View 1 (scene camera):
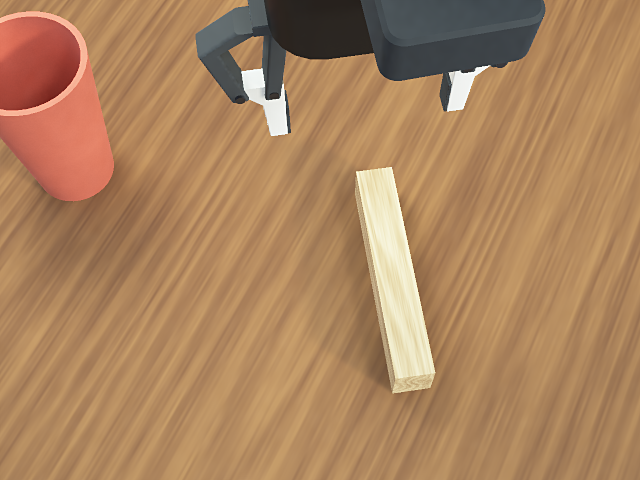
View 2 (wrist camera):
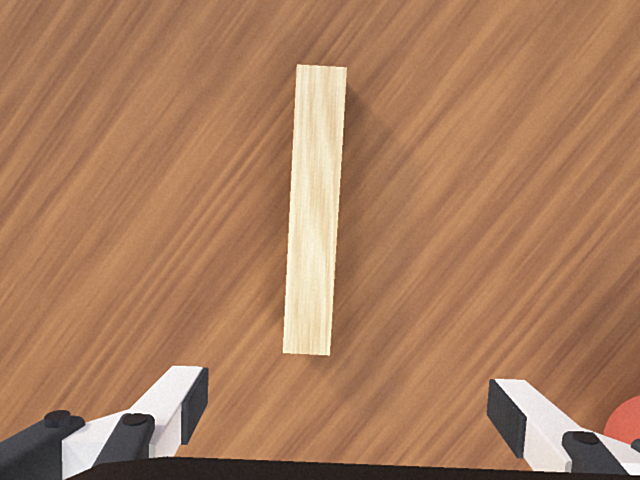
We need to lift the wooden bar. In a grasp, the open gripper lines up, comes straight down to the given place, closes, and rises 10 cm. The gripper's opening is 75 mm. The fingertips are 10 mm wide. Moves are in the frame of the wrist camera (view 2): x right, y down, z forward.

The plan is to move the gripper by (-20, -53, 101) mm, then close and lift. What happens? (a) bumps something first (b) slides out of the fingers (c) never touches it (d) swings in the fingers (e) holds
e

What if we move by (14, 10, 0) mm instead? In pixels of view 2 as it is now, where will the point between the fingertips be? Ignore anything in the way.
(399, 427)

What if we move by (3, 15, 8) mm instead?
(355, 436)

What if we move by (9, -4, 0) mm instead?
(383, 375)

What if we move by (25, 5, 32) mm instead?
(417, 376)
